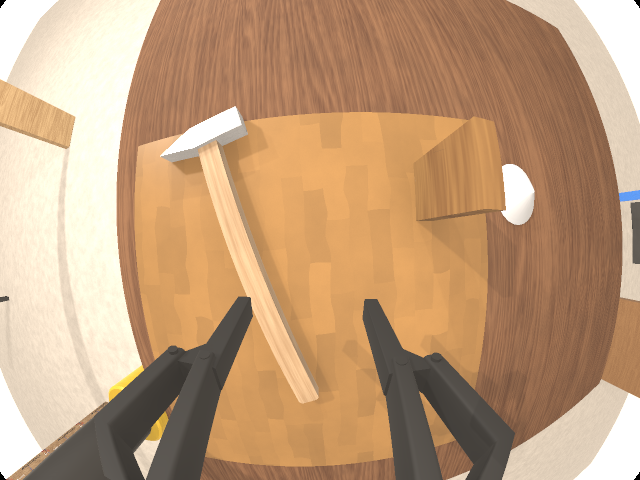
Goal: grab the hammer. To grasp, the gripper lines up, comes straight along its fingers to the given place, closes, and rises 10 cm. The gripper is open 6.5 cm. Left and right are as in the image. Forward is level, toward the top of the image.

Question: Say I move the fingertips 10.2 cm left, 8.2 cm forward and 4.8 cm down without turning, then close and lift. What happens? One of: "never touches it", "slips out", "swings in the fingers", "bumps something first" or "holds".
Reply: never touches it
